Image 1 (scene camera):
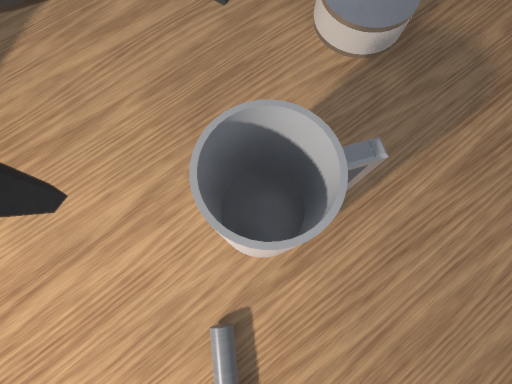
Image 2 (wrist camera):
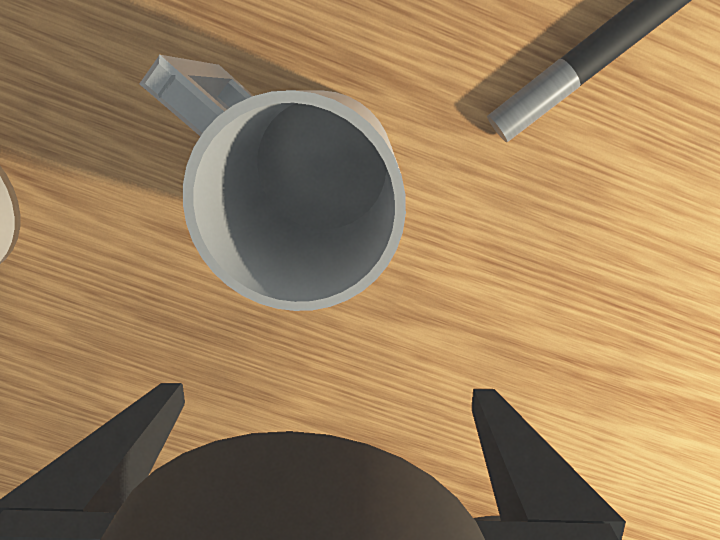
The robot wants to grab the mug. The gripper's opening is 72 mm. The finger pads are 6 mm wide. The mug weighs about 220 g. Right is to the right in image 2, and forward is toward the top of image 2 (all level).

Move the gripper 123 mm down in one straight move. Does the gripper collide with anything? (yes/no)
yes

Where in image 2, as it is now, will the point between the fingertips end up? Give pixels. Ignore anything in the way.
(348, 248)

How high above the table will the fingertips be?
31 mm
